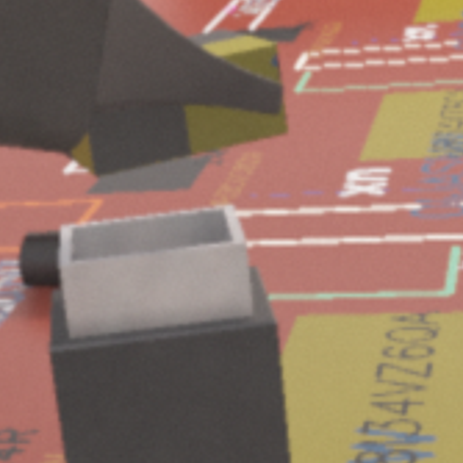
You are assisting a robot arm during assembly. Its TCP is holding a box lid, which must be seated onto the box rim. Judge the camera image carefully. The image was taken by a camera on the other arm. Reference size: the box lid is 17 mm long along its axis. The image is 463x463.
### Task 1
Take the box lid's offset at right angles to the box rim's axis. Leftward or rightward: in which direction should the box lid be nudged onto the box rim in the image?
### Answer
Leftward
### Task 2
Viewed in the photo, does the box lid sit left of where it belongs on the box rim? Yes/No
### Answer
No
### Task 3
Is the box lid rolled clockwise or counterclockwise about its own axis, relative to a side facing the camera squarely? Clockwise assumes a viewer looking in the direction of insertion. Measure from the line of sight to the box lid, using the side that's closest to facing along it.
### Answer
counterclockwise
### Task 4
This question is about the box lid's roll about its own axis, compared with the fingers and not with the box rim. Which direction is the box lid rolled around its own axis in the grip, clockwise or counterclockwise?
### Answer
clockwise
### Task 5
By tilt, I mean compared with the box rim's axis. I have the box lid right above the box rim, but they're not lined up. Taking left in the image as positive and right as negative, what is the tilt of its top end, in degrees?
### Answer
2°
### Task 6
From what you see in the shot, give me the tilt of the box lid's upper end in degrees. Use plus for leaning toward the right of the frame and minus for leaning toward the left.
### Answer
-2°
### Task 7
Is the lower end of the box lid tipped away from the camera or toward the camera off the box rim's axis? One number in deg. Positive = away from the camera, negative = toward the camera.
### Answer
-1
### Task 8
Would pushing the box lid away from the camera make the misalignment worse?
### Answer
Yes
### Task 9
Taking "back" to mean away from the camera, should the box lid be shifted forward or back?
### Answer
forward
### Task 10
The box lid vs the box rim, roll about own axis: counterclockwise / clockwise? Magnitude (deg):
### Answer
counterclockwise, 16°
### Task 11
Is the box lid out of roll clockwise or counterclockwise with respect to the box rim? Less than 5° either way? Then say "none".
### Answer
counterclockwise
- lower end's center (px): (168, 142)
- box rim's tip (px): (149, 234)
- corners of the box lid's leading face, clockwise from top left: (55, 150), (234, 111), (288, 134), (95, 178)
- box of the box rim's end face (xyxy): [59, 204, 246, 265]
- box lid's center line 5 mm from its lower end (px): (164, 117)
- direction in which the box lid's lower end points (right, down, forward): [0.16, 0.95, 0.28]
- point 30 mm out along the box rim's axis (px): (130, 74)
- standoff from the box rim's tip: 13.5 mm
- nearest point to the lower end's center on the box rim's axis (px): (141, 163)
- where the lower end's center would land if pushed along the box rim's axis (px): (176, 210)
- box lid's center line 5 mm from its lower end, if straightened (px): (165, 117)
